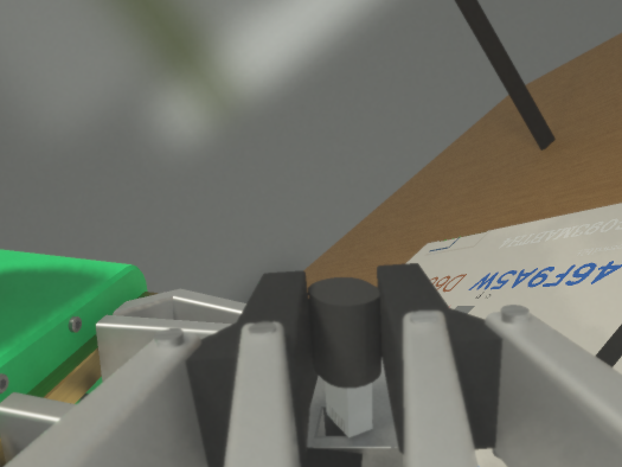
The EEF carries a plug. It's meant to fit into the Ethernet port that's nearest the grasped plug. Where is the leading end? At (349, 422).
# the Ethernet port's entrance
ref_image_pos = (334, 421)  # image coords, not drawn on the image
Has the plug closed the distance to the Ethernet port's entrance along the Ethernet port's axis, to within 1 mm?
Yes
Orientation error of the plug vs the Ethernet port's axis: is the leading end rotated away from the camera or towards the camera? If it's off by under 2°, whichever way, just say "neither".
neither
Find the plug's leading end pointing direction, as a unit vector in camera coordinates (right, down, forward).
[0.02, 0.91, 0.41]
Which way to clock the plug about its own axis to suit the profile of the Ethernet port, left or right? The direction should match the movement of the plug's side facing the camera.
Left
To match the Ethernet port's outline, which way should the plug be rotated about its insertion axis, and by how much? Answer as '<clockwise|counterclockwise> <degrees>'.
clockwise 34
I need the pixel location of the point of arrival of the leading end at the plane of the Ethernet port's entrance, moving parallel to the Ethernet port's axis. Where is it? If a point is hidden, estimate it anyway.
(349, 423)
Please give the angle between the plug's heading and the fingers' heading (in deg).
90°
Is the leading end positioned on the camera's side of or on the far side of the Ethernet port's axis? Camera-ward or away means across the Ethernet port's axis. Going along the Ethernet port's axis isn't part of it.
Camera's side
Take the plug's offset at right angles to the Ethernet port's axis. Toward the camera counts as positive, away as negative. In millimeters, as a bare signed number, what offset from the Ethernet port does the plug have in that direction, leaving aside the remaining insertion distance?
1.2
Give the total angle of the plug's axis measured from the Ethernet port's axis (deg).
1°
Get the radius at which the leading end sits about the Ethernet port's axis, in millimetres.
3.9 mm
